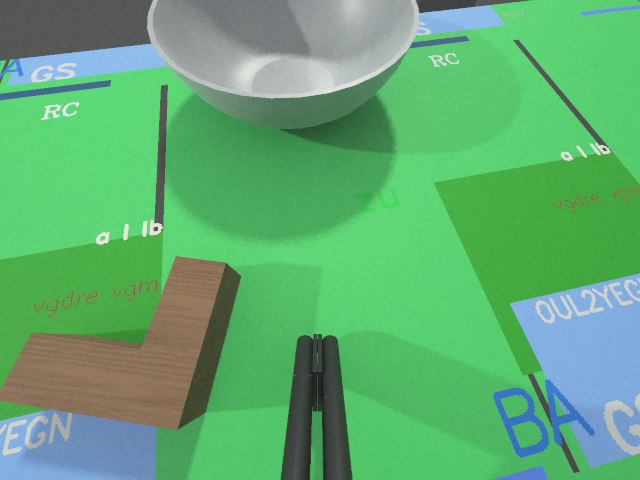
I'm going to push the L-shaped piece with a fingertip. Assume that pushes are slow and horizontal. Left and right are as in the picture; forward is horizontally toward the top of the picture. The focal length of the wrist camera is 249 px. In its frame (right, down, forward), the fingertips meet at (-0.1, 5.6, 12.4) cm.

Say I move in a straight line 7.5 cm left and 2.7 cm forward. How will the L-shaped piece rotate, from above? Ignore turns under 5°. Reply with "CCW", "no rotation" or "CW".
CCW

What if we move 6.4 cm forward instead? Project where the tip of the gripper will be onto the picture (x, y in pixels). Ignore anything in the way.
(317, 233)

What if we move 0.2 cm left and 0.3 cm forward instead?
(313, 344)

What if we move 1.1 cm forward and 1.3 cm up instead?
(317, 326)

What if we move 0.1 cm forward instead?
(317, 349)
